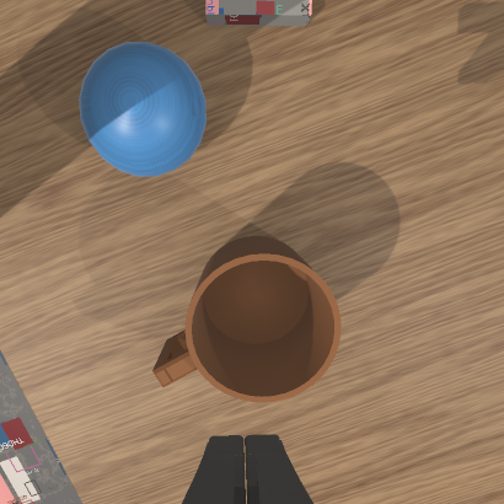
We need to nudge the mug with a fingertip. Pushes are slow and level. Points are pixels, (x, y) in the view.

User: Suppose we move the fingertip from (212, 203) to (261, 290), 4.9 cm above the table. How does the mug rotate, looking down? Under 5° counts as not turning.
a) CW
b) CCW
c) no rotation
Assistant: a
